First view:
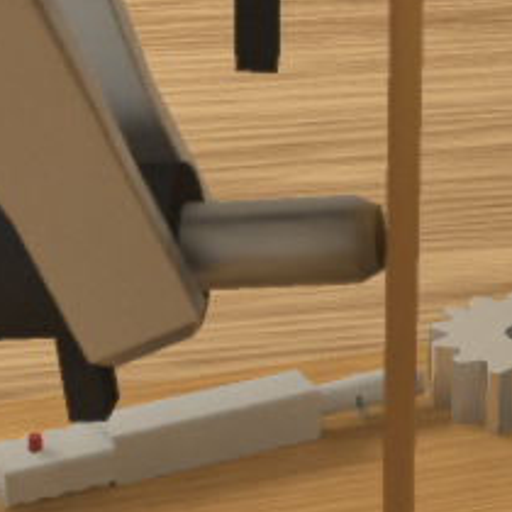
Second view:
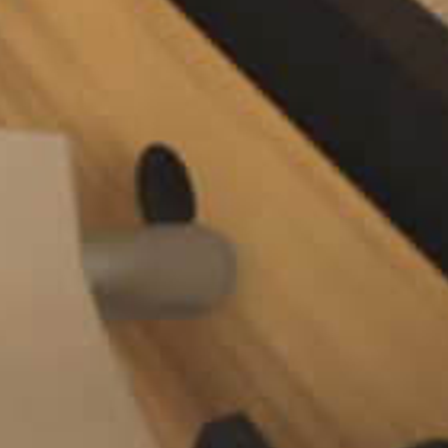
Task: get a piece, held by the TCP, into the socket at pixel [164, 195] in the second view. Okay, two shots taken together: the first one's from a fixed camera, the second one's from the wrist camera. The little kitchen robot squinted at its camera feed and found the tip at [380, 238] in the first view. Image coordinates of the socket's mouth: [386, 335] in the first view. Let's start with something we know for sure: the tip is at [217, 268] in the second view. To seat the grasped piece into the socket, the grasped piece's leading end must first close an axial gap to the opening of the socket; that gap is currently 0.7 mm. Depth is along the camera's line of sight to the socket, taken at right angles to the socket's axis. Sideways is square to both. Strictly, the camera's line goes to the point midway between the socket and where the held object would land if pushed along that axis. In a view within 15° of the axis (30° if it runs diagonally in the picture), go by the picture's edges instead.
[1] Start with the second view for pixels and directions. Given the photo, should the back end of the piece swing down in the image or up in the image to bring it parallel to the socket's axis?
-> Down

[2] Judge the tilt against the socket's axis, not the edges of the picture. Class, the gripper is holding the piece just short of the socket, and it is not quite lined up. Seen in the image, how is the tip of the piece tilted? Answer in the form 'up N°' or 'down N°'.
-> down 10°
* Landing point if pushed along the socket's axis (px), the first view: [388, 238]
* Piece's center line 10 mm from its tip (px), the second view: [123, 275]
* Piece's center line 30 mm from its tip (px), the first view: [88, 251]
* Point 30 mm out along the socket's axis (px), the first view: [89, 331]
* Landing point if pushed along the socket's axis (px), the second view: [223, 266]

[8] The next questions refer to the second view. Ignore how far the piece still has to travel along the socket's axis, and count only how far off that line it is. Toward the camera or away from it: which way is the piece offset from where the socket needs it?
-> Toward

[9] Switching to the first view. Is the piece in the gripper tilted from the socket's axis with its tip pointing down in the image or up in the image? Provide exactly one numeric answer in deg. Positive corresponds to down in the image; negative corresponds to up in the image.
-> -3

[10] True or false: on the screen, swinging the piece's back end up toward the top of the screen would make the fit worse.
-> False

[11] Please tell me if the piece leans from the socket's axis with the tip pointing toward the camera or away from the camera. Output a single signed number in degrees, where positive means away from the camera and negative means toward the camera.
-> -10

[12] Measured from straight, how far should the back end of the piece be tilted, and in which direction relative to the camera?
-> 10°, toward the camera
